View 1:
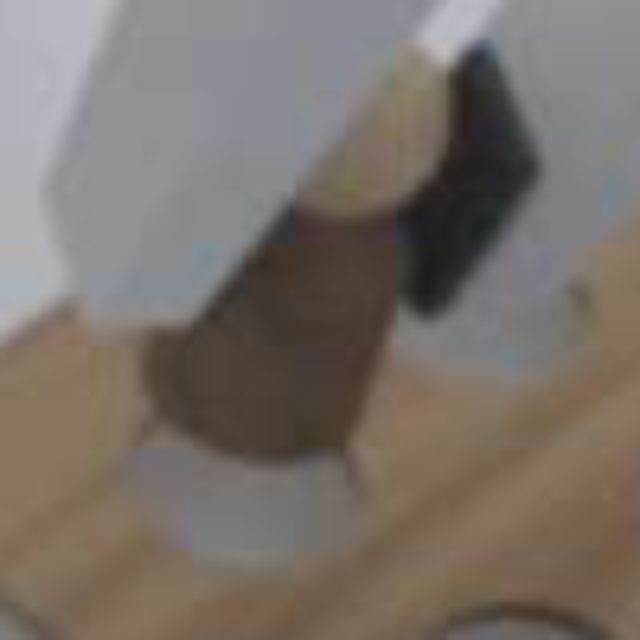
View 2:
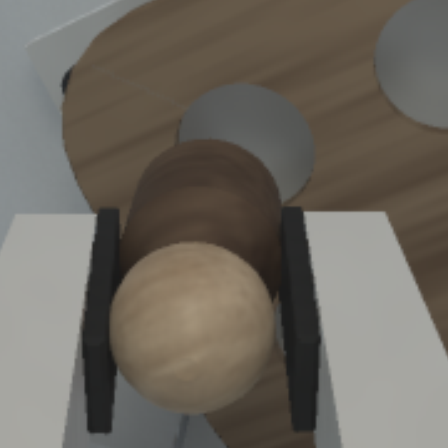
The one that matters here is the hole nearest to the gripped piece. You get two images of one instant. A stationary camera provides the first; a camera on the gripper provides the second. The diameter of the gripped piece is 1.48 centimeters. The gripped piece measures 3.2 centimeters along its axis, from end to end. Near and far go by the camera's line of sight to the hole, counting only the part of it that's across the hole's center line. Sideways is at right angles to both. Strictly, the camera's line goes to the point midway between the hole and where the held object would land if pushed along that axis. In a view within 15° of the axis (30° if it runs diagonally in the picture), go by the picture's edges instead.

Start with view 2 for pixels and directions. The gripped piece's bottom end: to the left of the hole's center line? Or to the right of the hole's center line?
Left
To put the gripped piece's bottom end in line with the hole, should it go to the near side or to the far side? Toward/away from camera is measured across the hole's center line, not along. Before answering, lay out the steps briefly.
View 2: leading end at x=207, y=207, hole at x=244, y=151
View 1: leading end at x=247, y=388, hole at x=244, y=477
Let g be the gap along the axis, d the offset away from view 2's camera, and s the offset to the right in view 2
s ≈ -1.1 mm
In view 2 it looks 6.6 mm out along the axis: 0.38 g + 0.92 d + 0.01 s = 6.6
In view 1 it looks 5.7 mm out along the axis: 0.67 g - 0.74 d + 0.08 s = 5.7
Solving: g = 11.4 mm, d = 2.5 mm
So: Near side
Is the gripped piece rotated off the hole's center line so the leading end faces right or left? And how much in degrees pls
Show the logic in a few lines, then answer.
Leading end at x=207, y=207
30 mm back along its center line: x=188, y=358
If it were straight, that would be at x=134, y=362
The difference has a component of 46.8 px right
At about 13.23 px/mm, that's 46.8 / 13.23 = 3.5 mm
Its rear end leans asin(3.5 / 30) = 7° that way, so its leading end points left
So: Left, 7 degrees
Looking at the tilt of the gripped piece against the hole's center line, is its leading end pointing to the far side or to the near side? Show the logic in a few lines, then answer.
Leading end at x=207, y=207
30 mm back along its center line: x=188, y=358
If it were straight, that would be at x=134, y=362
The difference has a component of 24.9 px to the near side
At about 11.41 px/mm, that's 24.9 / 11.41 = 2.2 mm
Its rear end leans asin(2.2 / 30) = 4° that way, so its leading end points to the far side
So: Far side
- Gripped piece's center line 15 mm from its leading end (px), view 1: x=302, y=224
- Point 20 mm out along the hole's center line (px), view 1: x=279, y=274
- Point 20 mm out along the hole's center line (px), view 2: x=210, y=226
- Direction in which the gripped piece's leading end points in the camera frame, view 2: [0.05, -0.25, 0.97]
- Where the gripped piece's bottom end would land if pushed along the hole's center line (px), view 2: x=226, y=166
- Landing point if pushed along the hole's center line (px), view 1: x=227, y=503
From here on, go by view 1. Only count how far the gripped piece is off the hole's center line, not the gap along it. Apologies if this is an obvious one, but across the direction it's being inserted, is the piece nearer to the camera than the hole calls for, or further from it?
nearer
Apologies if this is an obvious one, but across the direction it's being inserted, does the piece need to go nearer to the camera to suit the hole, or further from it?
further
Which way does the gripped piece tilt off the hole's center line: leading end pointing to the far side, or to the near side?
Near side
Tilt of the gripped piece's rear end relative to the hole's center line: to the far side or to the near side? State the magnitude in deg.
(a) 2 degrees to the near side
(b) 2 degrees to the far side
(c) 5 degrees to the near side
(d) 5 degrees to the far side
d
